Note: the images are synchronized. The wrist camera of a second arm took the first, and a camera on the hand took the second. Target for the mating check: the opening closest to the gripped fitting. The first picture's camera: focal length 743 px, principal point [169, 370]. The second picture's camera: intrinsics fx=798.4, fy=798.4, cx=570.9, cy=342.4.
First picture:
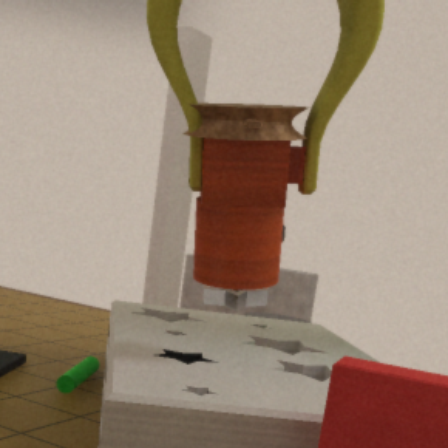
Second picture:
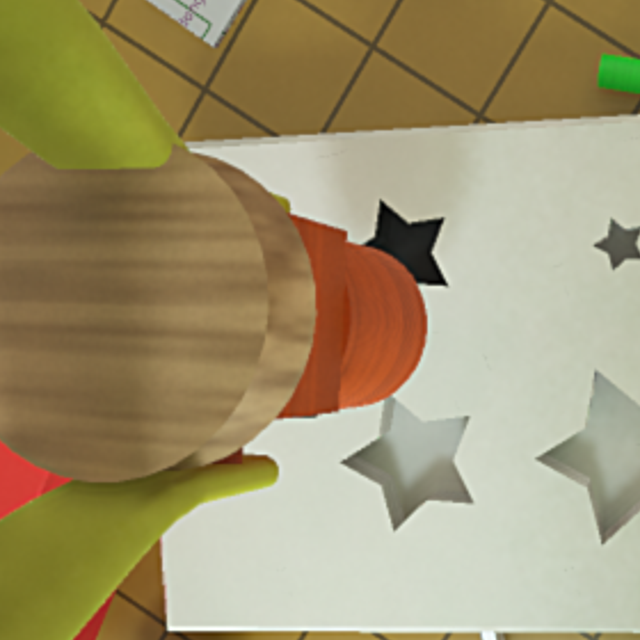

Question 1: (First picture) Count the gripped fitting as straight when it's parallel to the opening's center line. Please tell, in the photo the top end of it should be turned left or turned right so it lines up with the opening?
right
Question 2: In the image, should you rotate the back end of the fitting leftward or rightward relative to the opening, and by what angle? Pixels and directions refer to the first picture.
Rightward, 5°
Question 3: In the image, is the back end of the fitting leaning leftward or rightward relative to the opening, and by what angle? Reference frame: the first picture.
Leftward, 5°
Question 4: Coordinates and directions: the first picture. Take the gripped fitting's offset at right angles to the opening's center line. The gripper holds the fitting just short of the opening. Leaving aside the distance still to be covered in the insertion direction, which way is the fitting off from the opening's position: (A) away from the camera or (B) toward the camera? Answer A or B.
A
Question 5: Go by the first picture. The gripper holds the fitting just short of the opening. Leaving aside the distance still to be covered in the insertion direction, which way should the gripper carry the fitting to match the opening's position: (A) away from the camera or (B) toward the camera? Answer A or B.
B
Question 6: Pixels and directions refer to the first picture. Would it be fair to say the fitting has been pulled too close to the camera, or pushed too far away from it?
pushed
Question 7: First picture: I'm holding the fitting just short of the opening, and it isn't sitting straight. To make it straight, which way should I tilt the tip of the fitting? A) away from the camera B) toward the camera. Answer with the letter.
B
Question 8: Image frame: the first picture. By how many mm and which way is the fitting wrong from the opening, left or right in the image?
16.1 mm right
